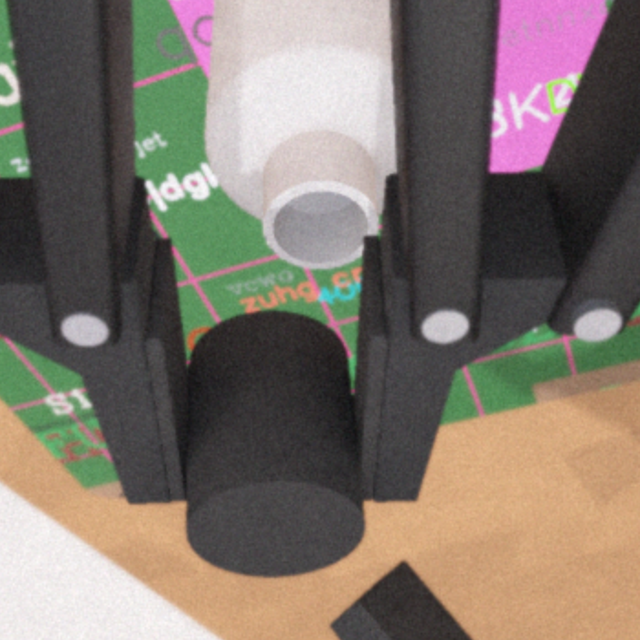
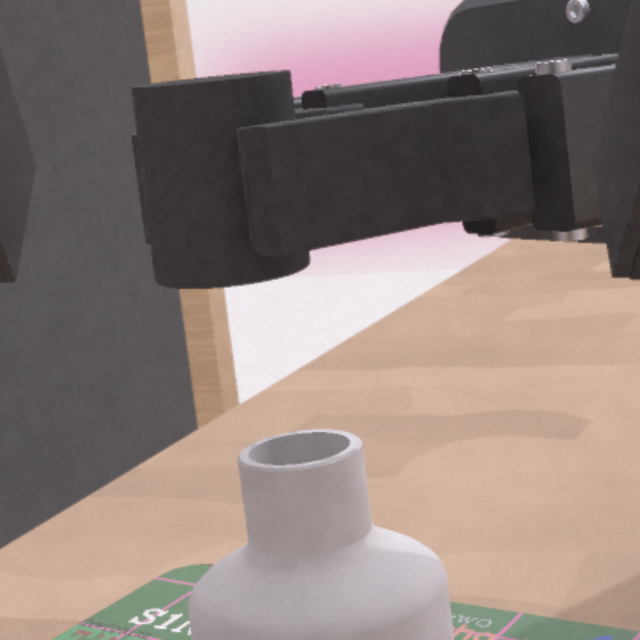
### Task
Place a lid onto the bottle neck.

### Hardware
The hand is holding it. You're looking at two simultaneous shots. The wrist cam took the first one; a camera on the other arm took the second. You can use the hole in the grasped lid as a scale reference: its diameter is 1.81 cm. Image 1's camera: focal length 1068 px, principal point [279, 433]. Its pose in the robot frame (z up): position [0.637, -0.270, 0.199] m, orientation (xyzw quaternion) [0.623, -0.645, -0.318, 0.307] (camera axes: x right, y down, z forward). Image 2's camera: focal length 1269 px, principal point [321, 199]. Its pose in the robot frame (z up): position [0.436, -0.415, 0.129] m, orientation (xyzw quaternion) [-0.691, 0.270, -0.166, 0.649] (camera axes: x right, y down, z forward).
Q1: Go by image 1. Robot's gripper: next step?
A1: Swing the lid's tail end 2° left, pivoting on its leading end. Move the lid 0.0076 m right and 0.0023 m towards the camera. Then guide it straight on.
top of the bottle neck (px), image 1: [320, 228]
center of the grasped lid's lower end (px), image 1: [268, 364]
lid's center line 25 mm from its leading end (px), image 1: [275, 518]
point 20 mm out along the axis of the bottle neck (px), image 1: [324, 327]
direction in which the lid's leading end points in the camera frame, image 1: [-0.04, -0.79, 0.61]
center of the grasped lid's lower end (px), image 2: [233, 271]
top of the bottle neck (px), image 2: [299, 448]
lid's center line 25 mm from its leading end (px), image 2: [213, 93]
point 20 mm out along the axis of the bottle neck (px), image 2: [281, 305]
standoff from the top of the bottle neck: 0.0247 m
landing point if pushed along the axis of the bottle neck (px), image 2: [255, 443]
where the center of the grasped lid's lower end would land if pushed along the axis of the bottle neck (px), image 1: [269, 240]
